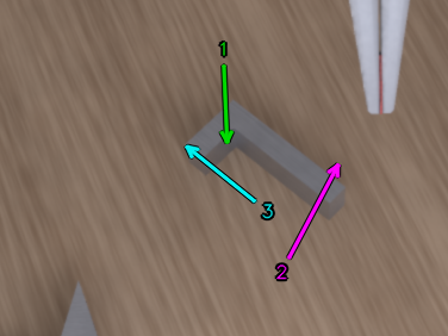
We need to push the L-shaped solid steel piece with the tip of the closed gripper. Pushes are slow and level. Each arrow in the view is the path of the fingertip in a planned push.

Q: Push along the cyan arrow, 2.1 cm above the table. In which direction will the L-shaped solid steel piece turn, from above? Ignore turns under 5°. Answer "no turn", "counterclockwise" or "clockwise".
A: clockwise
